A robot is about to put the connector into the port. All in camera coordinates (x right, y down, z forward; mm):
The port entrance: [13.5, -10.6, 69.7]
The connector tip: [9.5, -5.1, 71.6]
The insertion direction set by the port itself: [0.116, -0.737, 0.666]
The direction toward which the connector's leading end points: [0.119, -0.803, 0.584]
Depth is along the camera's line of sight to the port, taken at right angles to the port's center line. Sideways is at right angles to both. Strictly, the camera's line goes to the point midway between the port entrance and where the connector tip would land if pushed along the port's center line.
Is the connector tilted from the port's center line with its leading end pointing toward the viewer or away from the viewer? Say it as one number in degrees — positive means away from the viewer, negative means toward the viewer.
-6

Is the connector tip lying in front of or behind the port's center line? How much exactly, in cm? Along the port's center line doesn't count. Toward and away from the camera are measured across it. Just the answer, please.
0.5 cm behind

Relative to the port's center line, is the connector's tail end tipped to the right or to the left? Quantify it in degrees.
1° left

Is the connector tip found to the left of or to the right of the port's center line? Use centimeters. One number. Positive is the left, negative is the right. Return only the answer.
0.4
